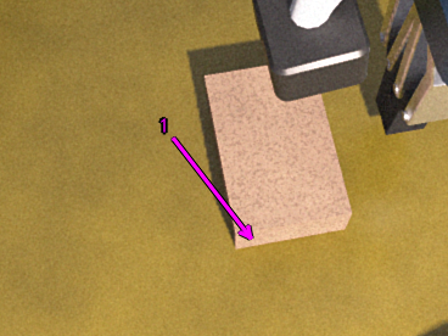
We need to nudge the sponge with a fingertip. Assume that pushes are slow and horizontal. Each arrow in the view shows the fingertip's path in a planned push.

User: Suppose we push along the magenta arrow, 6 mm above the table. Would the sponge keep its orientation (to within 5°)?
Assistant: No
